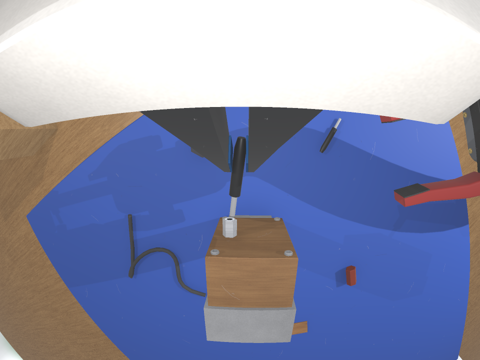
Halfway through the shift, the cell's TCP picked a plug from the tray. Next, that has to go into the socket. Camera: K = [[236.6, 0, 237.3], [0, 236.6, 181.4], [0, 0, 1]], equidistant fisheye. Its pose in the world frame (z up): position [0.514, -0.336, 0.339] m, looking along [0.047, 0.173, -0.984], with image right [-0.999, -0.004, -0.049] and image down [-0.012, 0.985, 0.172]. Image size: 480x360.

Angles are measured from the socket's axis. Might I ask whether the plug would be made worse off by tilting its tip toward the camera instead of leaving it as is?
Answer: No
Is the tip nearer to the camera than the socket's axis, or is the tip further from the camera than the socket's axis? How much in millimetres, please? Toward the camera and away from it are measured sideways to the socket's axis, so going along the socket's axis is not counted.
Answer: Can't tell exactly from this view: probably between 3.0 mm nearer and 7.0 mm further. A closer look or another angle would help.
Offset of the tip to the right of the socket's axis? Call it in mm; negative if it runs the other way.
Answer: 1.8
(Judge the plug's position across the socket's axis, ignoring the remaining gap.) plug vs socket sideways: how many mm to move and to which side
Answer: 1.8 mm, left
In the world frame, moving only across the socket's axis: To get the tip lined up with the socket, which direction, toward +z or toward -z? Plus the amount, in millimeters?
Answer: Can't tell exactly from this view: somewhere between 8.0 mm -z and 2.0 mm +z. A closer look or another angle would help.
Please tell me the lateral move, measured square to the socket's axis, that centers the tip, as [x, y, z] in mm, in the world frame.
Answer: [1.8, 0.0, 0.4]
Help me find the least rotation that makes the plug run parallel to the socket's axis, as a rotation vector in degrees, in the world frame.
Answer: [16, 0, 7]
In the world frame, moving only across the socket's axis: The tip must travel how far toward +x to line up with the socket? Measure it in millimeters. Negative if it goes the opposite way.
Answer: 1.8
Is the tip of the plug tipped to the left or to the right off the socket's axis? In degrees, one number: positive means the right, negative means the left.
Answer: -6
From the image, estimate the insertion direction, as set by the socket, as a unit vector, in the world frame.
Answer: [0.00, 1.00, 0.00]
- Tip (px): (232, 215)
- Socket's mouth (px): (229, 219)
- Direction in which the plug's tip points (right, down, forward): [-0.11, 0.89, 0.43]
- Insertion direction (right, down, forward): [0.00, 0.98, 0.17]
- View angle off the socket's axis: 71 deg
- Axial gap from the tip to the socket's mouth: 2.6 mm
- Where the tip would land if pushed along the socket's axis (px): (232, 219)
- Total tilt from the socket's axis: 17 deg
